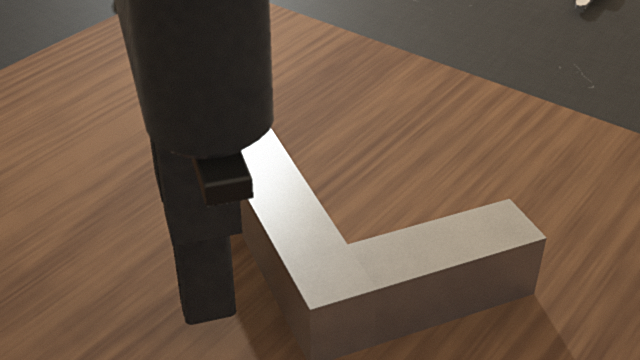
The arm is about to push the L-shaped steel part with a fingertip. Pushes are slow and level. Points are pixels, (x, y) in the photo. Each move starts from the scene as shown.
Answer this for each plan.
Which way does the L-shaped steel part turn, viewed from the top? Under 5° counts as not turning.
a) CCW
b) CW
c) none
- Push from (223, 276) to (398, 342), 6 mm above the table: a
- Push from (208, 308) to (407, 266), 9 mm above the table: a
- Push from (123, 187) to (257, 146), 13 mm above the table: b
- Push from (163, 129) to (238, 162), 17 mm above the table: b
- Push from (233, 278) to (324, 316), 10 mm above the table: a
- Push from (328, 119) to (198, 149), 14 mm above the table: a
